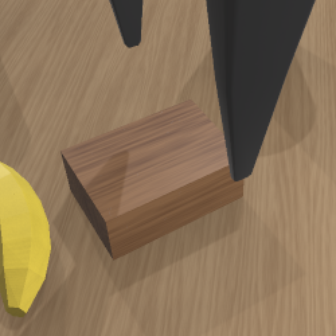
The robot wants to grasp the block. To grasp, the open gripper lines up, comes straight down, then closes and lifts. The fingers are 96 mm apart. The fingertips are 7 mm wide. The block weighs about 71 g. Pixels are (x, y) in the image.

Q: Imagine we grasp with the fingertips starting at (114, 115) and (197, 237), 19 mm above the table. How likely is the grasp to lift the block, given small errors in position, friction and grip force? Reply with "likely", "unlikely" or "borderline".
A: likely
